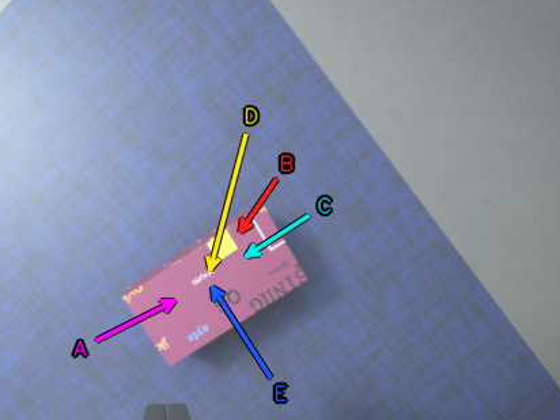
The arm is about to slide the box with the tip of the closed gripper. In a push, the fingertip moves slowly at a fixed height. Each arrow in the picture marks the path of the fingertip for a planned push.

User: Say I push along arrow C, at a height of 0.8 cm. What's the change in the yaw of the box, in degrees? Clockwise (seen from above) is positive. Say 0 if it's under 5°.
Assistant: 0

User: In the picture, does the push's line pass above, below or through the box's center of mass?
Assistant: Through it

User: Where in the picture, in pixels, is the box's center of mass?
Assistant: (210, 283)

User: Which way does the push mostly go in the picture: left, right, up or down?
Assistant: left

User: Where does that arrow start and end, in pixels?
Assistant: From (307, 216) to (247, 255)
